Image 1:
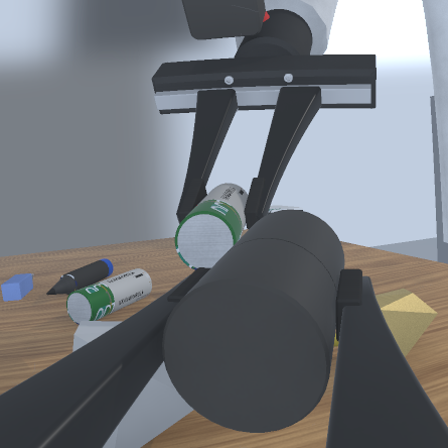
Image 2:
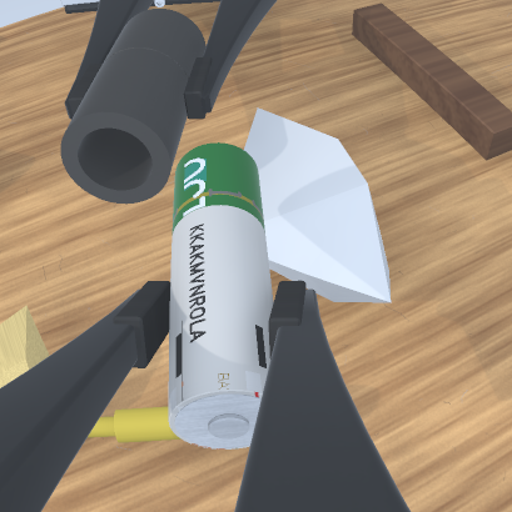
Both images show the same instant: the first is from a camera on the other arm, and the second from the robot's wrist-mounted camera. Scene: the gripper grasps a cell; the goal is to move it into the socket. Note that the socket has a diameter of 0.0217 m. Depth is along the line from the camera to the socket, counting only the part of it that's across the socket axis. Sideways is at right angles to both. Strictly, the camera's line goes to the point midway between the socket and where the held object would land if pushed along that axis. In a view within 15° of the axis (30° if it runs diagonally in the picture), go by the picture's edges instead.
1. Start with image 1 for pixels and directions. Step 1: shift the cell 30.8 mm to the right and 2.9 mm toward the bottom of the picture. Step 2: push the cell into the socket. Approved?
No. Swing the cell's back end 8° to the right, pivoting on its tip. Then make that move, and push it straight in.
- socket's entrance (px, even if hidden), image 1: [291, 261]
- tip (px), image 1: [205, 242]
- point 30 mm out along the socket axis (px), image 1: [303, 238]
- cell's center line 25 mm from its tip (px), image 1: [215, 226]
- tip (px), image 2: [216, 176]
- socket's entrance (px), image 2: [114, 160]
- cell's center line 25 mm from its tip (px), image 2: [219, 245]
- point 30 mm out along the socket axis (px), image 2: [85, 236]
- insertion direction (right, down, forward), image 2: [0.00, -0.67, 0.74]
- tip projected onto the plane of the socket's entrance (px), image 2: [222, 148]
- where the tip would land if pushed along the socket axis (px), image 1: [194, 251]
